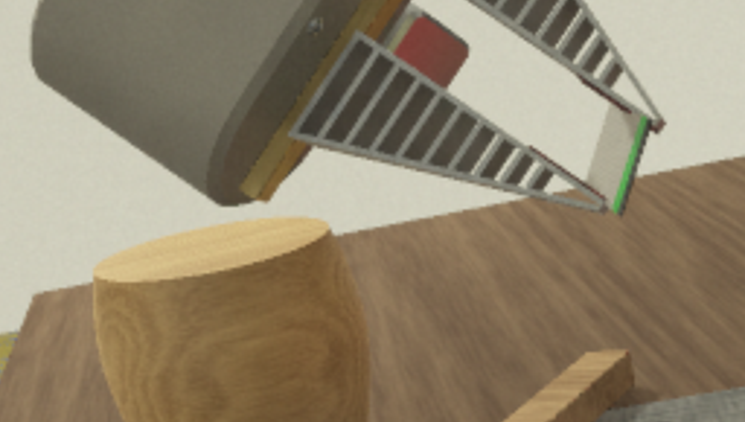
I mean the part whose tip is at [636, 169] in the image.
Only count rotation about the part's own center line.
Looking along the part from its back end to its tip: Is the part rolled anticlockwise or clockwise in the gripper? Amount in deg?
Clockwise, 17°
